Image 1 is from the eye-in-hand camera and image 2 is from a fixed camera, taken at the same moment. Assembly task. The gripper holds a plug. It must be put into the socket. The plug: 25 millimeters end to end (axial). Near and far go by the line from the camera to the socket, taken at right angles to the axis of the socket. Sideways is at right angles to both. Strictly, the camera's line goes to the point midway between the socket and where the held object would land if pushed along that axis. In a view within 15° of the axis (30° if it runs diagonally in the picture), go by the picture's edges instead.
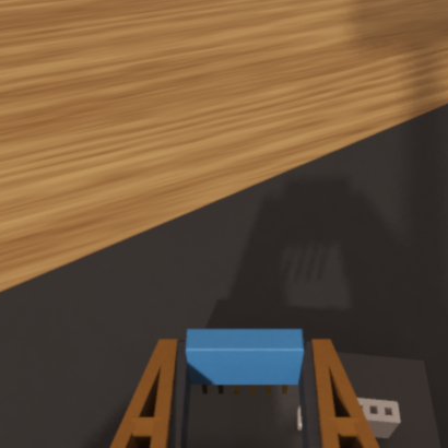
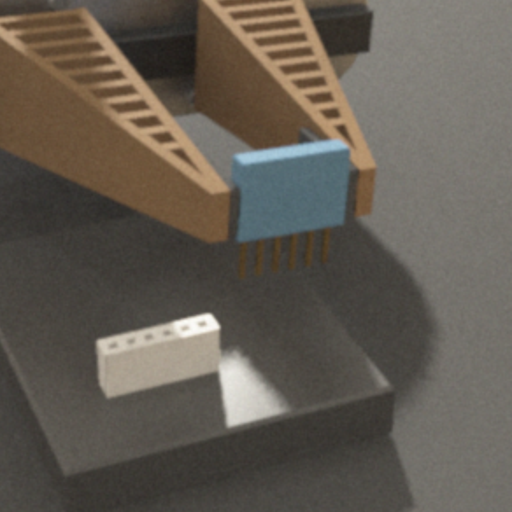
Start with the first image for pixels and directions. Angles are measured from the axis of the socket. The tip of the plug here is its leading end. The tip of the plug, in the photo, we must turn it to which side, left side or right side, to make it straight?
left
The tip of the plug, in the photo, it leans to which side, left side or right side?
right
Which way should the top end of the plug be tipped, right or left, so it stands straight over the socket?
It should be tipped right.
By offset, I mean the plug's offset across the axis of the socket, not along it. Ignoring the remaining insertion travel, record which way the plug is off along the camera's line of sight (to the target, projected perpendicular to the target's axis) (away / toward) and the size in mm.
Toward, 10.7 mm
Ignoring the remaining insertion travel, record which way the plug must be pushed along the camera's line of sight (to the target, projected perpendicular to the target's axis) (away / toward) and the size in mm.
Away, 10.7 mm
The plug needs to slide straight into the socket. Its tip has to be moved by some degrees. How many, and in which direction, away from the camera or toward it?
4 degrees, toward the camera.
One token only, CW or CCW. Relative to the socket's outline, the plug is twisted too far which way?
CCW
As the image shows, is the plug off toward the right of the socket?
No
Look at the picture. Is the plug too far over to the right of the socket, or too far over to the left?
left
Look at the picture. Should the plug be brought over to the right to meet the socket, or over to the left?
right
